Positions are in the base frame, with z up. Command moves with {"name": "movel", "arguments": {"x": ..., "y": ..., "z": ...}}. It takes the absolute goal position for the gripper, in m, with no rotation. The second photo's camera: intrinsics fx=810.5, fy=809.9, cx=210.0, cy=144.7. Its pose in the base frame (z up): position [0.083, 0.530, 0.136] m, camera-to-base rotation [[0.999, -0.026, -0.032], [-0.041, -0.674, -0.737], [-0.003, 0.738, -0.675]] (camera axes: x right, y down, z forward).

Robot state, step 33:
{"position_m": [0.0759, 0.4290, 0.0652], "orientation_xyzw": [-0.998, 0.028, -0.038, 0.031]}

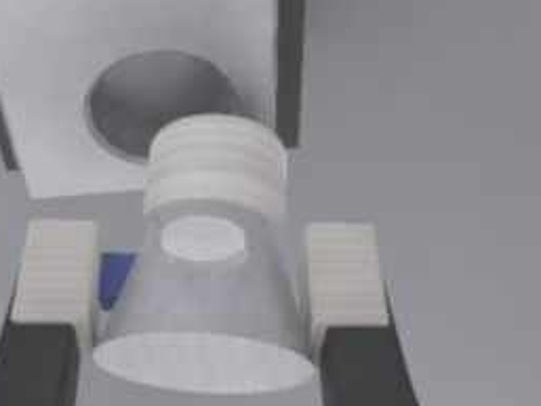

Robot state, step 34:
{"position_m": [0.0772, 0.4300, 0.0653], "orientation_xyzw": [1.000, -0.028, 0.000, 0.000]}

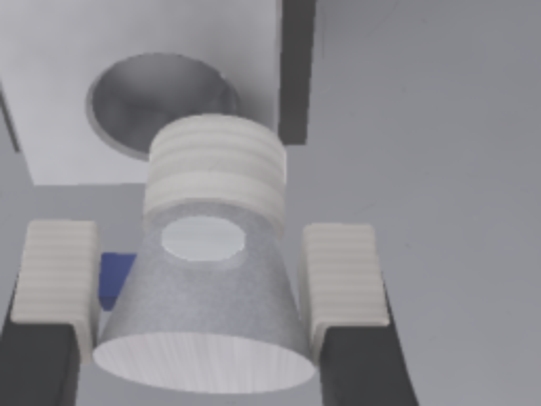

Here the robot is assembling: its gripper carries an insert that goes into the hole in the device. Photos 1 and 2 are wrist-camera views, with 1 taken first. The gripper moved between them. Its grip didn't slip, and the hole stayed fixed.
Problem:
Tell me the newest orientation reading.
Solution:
[1.000, -0.028, 0.000, 0.000]
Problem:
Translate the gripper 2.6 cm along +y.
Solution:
{"name": "movel", "arguments": {"x": 0.0772, "y": 0.4560, "z": 0.0653}}
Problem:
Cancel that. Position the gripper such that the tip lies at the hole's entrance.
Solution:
{"name": "movel", "arguments": {"x": 0.0685, "y": 0.4359, "z": 0.0624}}
